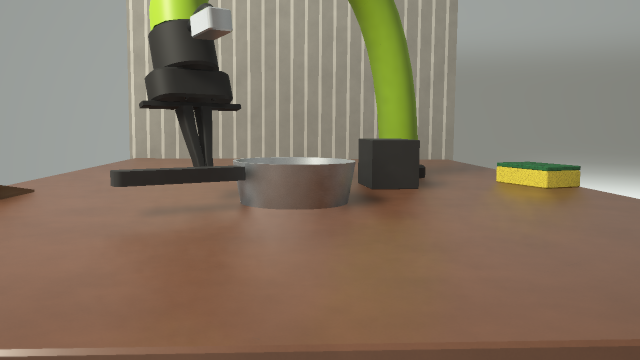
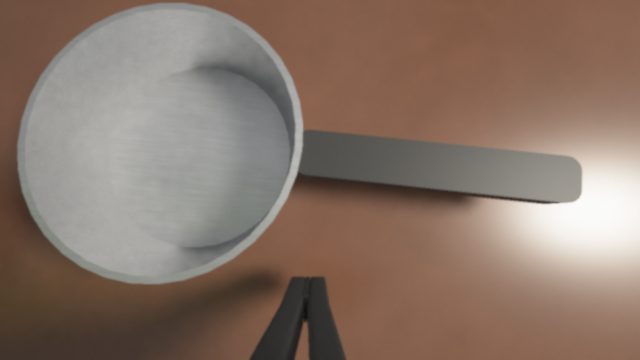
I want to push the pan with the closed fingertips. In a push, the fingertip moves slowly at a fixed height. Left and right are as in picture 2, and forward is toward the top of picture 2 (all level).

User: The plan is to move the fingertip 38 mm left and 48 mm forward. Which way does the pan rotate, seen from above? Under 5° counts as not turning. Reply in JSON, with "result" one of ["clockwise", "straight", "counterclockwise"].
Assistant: {"result": "straight"}

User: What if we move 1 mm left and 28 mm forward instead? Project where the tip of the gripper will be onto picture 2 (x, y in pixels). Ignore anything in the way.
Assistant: (305, 231)

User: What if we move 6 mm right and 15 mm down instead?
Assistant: (320, 281)

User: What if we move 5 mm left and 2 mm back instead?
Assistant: (297, 292)

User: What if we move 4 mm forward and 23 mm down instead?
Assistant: (310, 270)

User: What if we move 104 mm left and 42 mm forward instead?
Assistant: (113, 205)

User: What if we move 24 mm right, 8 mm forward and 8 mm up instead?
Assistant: (357, 274)

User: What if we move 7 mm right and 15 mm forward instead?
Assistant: (321, 257)
